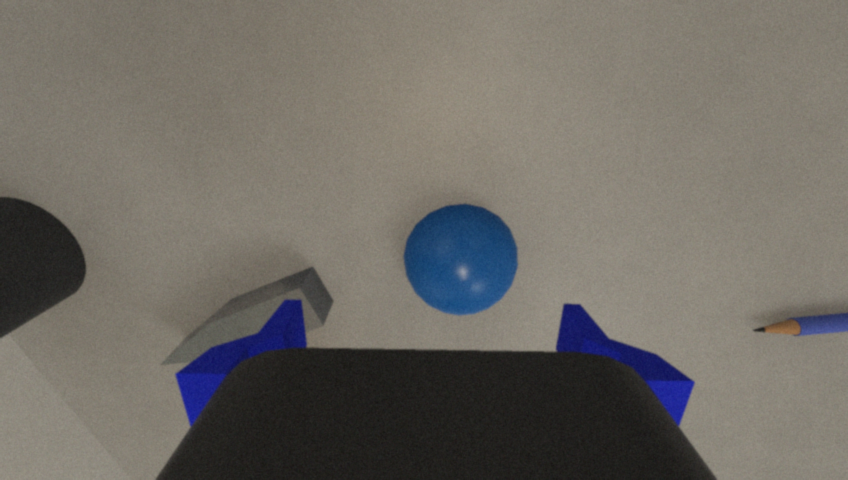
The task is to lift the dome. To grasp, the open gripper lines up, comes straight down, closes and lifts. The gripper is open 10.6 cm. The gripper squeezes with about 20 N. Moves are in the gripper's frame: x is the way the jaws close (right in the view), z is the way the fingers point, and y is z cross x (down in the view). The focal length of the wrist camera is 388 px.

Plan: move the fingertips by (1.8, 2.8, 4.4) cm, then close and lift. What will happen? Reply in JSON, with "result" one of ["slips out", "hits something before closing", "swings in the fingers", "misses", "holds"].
{"result": "slips out"}
